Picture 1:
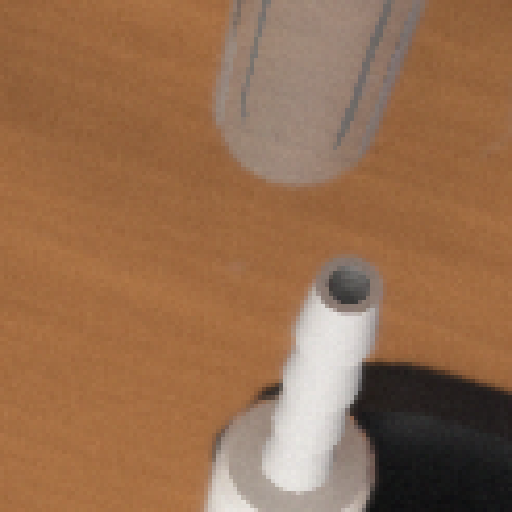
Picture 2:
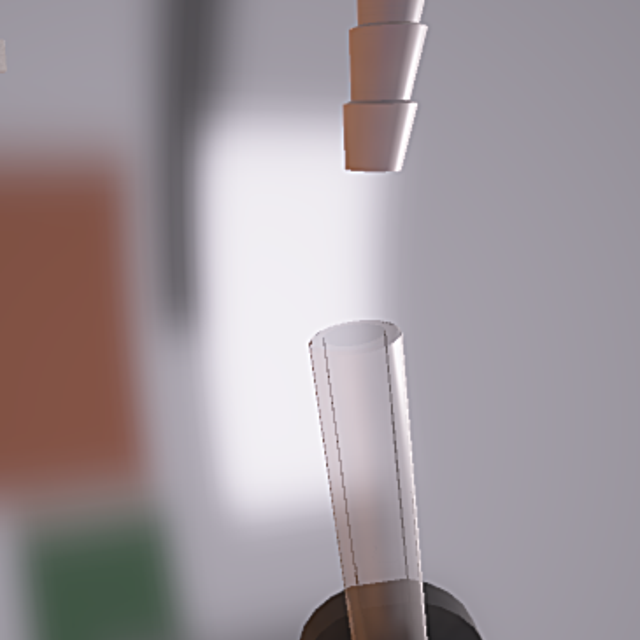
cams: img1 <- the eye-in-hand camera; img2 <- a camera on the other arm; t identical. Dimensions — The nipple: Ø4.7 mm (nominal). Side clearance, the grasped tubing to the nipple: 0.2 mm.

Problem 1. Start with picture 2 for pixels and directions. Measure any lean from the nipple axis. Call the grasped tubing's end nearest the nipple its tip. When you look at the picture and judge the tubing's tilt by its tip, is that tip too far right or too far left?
The tip is too far left.
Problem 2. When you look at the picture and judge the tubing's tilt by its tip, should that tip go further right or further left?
The tip should go further right.
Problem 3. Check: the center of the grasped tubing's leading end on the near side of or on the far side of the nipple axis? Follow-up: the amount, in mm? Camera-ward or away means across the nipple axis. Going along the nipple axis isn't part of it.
far side, 5.2 mm
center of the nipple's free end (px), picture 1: (349, 285)
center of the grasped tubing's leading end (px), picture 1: (296, 106)
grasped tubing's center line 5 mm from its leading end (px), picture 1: (317, 35)
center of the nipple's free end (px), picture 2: (372, 169)
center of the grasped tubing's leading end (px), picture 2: (353, 334)
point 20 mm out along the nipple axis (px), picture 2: (344, 433)
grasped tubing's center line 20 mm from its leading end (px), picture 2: (376, 528)
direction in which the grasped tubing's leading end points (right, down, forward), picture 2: [-0.22, -0.88, -0.42]
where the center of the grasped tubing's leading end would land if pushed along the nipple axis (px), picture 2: (371, 163)
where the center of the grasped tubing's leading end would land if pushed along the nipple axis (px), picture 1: (255, 302)
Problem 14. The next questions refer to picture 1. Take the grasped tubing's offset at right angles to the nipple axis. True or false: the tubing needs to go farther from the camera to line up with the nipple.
True
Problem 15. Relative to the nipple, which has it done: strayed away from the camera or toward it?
toward
